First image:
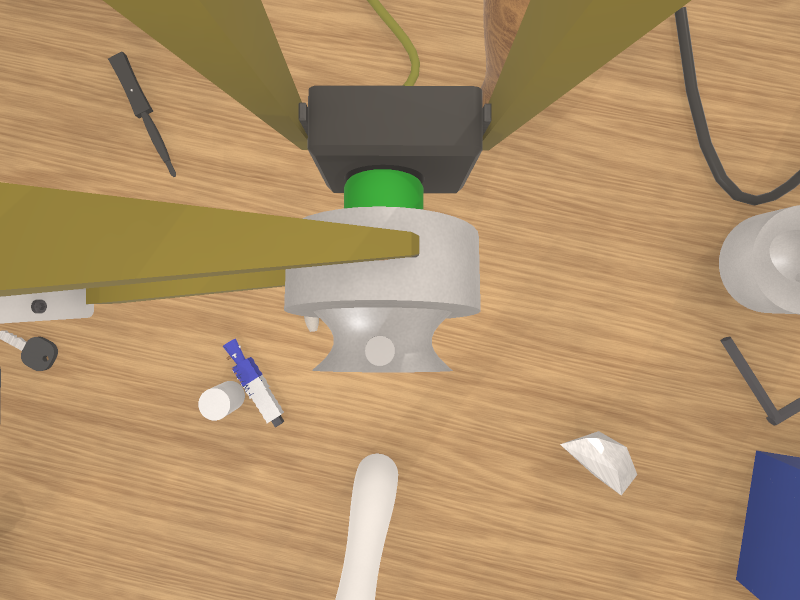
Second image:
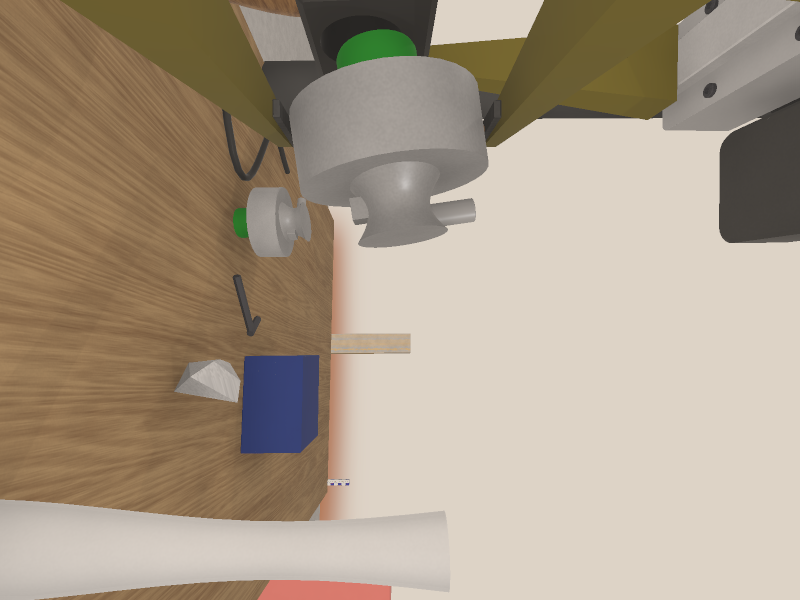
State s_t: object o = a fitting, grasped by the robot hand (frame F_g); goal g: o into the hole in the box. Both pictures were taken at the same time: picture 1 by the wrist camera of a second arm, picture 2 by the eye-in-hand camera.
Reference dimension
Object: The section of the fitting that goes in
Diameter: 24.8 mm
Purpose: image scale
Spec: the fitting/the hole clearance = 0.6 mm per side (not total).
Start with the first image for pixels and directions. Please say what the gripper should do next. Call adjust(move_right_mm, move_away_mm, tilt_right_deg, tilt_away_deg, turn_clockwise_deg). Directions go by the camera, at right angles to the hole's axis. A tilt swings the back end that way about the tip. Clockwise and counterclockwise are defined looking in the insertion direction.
adjust(0.2, 3.9, 0, 5, 0)
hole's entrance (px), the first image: [384, 179]
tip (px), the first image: [383, 186]
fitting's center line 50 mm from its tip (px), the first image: [382, 346]
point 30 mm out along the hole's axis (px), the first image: [384, 271]
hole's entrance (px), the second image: [362, 43]
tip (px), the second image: [375, 54]
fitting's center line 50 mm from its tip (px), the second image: [399, 215]
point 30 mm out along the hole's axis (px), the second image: [367, 141]
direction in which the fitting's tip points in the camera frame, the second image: [-0.15, -0.99, -0.02]
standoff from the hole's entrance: 3.5 mm
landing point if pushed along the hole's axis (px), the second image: [375, 43]
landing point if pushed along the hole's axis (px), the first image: [384, 175]
